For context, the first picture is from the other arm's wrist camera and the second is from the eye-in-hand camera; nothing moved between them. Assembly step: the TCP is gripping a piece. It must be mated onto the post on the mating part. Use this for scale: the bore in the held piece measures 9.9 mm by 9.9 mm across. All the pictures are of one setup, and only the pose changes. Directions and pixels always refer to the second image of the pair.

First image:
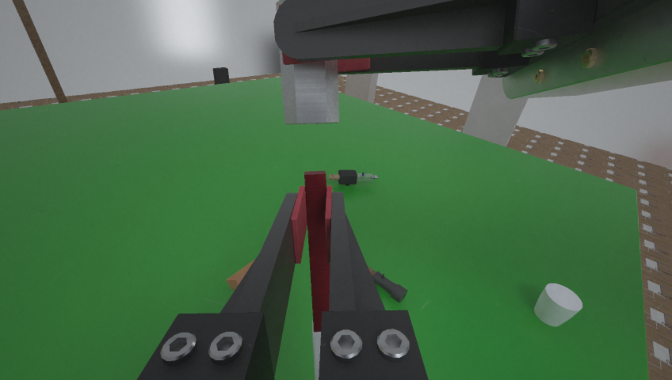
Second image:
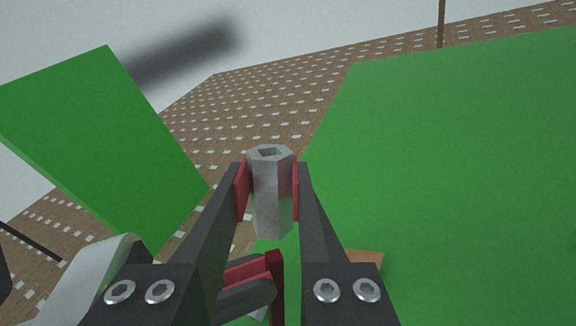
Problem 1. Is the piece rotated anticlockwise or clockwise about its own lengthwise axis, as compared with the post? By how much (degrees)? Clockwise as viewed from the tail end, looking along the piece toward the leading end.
0°
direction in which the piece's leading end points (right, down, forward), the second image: [0.01, 0.90, 0.43]

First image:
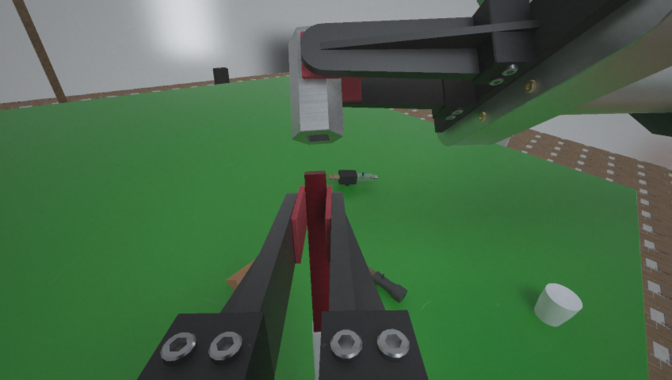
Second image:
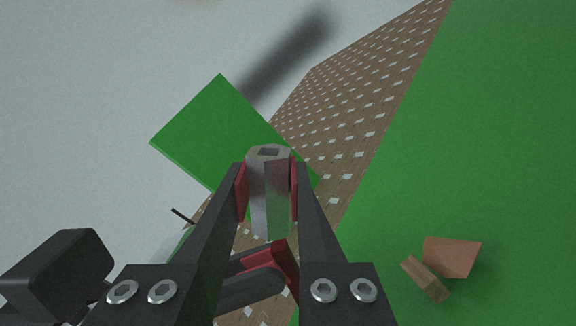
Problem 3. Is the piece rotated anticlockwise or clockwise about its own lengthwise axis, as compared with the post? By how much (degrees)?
clockwise, 8°
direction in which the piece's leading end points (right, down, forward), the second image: [0.01, 0.91, 0.42]

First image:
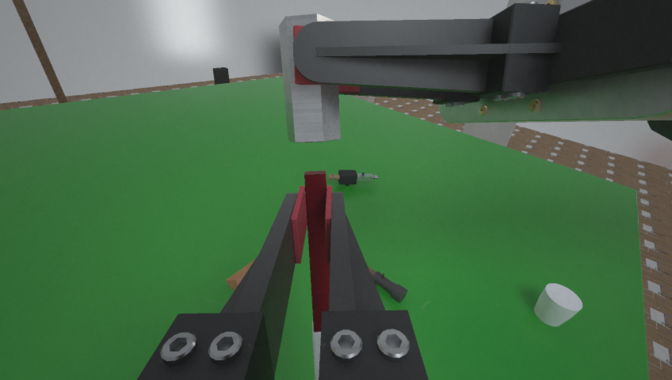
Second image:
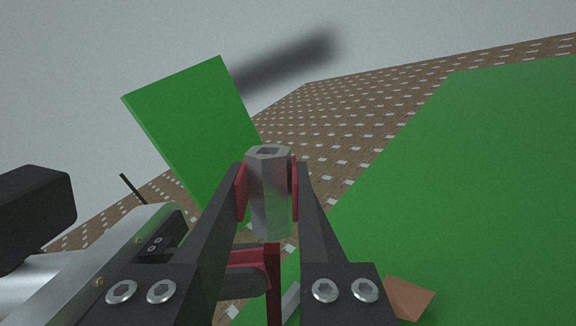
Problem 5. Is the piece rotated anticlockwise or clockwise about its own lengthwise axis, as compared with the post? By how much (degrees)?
clockwise, 12°
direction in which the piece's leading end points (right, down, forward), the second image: [0.03, 0.92, 0.38]
